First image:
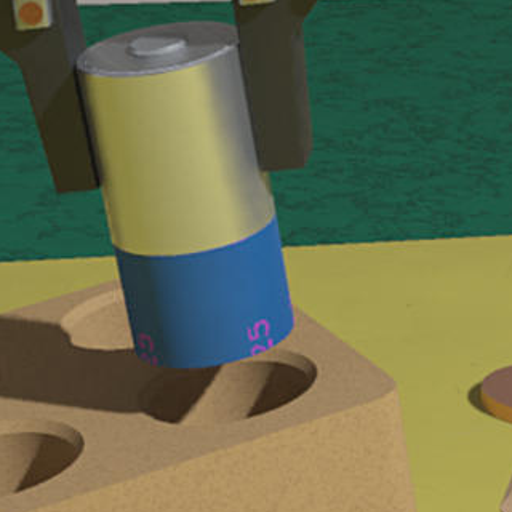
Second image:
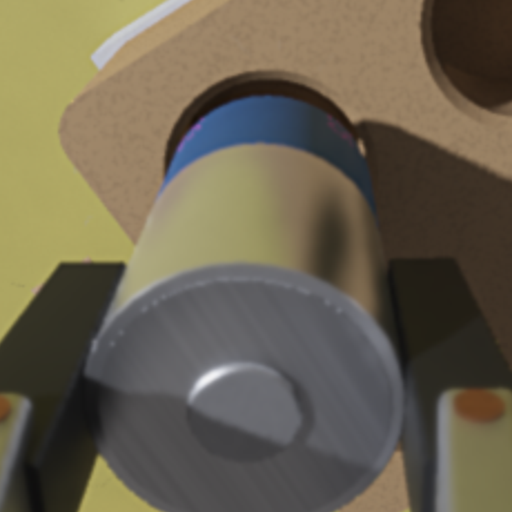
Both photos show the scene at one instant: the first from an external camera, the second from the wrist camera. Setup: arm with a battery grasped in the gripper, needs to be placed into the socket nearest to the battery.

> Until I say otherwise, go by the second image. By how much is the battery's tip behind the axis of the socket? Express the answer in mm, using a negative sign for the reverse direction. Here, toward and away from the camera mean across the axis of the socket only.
-1.0
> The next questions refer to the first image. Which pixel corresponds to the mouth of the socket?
[227, 385]
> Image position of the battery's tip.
[214, 335]
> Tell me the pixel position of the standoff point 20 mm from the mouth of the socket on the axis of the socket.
[210, 295]
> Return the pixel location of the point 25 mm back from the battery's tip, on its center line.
[192, 220]
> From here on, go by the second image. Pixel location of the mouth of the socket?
[271, 176]
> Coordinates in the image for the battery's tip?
[270, 194]
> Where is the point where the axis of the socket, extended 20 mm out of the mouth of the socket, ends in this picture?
[265, 220]
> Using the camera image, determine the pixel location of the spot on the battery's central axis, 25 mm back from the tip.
[262, 260]
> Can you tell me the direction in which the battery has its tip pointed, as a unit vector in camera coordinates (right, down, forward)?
[-0.01, -0.41, 0.91]
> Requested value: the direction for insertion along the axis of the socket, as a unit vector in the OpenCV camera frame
[-0.01, -0.41, 0.91]
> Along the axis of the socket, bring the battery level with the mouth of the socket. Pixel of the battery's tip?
[273, 170]
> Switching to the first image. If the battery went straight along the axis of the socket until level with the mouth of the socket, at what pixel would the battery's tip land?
[224, 387]
